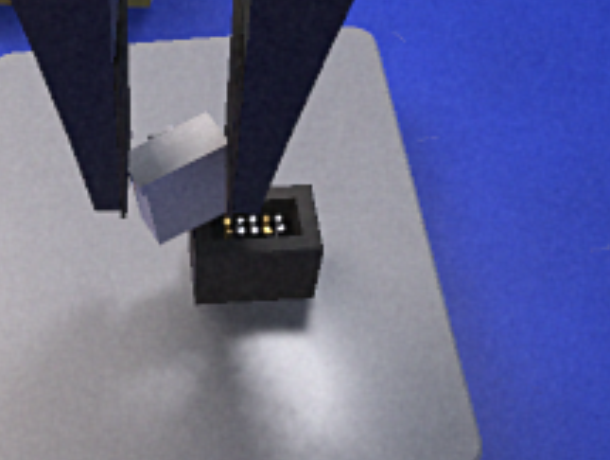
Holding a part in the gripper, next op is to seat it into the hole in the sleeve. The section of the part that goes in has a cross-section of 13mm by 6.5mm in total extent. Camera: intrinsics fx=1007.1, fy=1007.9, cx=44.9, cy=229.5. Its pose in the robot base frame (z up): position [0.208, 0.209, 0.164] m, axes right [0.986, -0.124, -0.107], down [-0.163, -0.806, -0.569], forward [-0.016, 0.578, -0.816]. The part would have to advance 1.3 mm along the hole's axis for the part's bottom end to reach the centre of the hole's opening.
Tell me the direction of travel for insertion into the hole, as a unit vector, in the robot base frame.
[0.00, 0.00, -1.00]

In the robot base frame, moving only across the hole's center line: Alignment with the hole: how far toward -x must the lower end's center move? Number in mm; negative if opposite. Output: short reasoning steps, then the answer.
Move to the right ≈ 10.4 mm, along [0.96, -0.27, 0.00]
Move away from the viewer ≈ 0.5 mm, along [0.27, 0.96, 0.00]
x: 10.4 × 0.96 + 0.5 × 0.27 = 10.1 mm
=> -10.1

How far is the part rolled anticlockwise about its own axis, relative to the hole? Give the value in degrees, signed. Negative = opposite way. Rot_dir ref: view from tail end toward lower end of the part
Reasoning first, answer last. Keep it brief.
Across its lower end, its midline runs from (150, 231) to (224, 194)
Matched to the hole, that would run from (146, 218) to (229, 207)
So it's rolled about 23° anticlockwise
=> +23

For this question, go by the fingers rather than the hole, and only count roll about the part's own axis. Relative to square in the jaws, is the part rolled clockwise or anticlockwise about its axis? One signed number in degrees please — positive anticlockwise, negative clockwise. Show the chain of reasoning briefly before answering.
Across its lower end, its midline runs from (150, 231) to (224, 194)
Square in the fingers, that would run from (146, 215) to (229, 210)
So it's rolled about 28° anticlockwise
=> +28

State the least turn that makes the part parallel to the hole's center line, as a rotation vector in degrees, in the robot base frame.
[1, 7, 0]

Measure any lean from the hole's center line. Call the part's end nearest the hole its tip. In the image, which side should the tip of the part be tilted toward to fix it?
Left

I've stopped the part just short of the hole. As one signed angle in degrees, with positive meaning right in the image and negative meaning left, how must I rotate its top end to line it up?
7°

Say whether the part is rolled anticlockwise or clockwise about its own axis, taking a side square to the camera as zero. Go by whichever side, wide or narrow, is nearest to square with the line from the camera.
anticlockwise

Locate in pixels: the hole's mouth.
(254, 219)

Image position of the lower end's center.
(187, 213)

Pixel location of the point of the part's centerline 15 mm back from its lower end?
(174, 153)

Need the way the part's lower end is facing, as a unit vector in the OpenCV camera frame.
[0.23, 0.56, 0.79]

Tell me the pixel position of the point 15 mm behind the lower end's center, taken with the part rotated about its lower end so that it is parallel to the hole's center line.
(188, 152)

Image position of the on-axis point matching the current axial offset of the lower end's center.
(255, 214)
